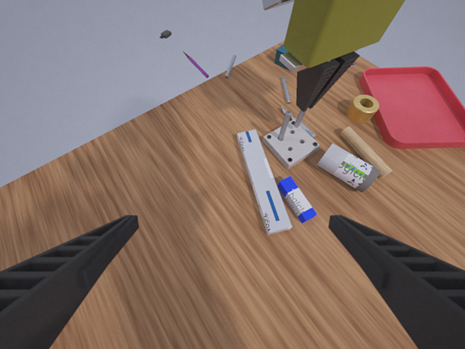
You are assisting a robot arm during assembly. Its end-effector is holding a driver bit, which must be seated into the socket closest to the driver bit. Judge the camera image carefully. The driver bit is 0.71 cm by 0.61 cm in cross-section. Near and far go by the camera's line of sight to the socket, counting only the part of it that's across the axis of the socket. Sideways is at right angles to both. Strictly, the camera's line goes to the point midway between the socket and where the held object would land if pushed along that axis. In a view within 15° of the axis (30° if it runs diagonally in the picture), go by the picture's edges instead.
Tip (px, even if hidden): (296, 126)
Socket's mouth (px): (292, 131)
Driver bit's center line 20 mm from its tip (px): (300, 115)
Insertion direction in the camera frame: [0.03, 0.45, 0.89]
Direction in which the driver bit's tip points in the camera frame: [-0.04, 0.48, 0.88]
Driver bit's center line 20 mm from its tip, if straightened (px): (300, 116)
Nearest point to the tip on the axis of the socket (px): (293, 128)
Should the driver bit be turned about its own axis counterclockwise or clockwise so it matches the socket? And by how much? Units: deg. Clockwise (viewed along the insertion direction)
Can't tell exactly from this view: somewhere between 18.0° clockwise and 41.0° counterclockwise. A closer look or another angle would help.
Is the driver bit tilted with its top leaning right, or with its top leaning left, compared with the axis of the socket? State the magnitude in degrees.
Right, 2.6°
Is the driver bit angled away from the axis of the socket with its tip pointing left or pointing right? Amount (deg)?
Left, 2.6°
